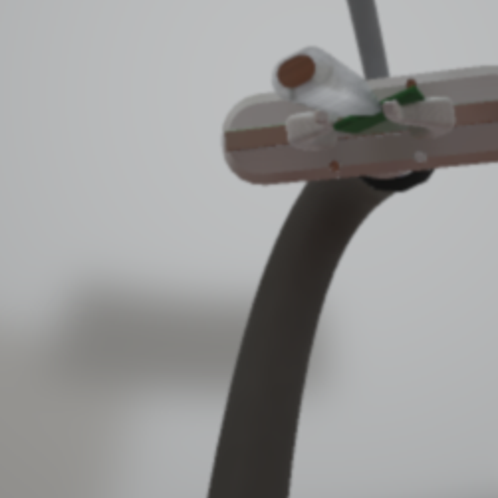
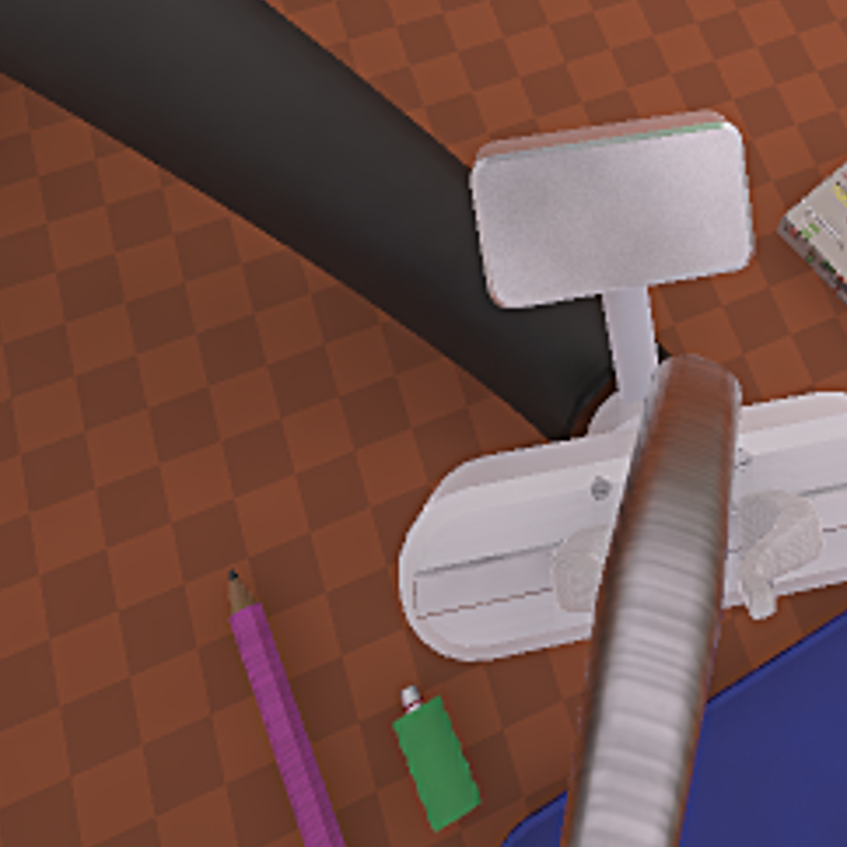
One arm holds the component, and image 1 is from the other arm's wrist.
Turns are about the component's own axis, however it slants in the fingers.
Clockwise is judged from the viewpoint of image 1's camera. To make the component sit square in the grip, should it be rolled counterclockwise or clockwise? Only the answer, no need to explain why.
Clockwise

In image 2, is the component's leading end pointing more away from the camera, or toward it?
Away

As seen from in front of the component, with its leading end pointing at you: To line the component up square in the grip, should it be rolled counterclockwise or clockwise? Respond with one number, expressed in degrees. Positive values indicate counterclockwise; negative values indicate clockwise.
-18

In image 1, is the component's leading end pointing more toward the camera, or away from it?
Toward
